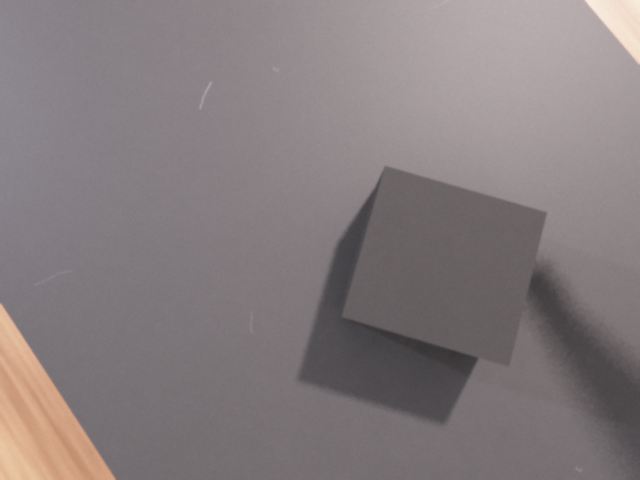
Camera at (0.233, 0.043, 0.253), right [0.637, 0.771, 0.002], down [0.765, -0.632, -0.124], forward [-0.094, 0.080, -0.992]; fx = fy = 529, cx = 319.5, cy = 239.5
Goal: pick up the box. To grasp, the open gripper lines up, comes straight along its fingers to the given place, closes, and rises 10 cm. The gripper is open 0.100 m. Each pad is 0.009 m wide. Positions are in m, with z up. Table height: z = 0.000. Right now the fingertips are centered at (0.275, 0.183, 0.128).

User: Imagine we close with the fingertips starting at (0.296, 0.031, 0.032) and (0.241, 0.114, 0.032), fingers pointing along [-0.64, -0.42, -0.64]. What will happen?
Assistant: A finger hits the box on the way in.
